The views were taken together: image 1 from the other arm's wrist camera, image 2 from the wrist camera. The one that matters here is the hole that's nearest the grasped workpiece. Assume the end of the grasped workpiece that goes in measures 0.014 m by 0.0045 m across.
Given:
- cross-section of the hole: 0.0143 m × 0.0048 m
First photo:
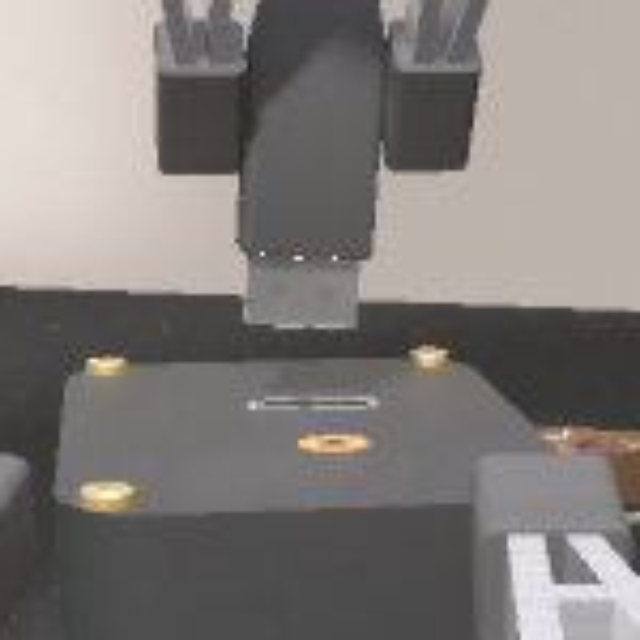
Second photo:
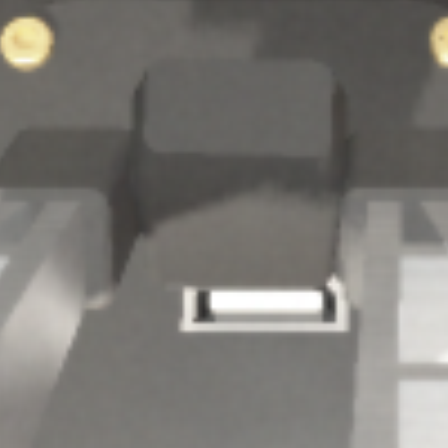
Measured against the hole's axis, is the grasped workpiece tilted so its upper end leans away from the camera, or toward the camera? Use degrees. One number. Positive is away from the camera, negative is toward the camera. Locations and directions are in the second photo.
-1
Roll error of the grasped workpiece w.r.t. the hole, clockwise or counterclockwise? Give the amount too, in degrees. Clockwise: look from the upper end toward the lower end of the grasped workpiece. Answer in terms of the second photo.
0°
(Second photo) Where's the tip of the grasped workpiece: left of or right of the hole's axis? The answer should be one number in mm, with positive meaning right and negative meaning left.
-1.5
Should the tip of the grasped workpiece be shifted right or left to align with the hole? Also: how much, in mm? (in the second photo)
Right, 1.5 mm
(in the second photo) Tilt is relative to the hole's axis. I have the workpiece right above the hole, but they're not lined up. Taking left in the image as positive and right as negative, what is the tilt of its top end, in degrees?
-4°
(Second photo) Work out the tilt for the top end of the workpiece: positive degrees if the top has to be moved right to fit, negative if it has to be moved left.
-4°
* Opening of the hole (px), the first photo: [311, 403]
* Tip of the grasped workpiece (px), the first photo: [298, 324]
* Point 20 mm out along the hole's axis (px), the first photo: [309, 246]
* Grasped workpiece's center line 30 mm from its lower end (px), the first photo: [314, 83]
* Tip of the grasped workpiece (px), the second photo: [241, 269]
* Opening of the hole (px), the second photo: [265, 298]
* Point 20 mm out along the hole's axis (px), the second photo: [249, 235]
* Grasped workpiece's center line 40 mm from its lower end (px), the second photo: [239, 110]
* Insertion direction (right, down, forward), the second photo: [0.01, 0.35, 0.94]
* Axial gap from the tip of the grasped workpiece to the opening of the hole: 10.3 mm
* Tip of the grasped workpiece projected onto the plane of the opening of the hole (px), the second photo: [250, 299]
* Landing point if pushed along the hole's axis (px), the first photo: [300, 403]
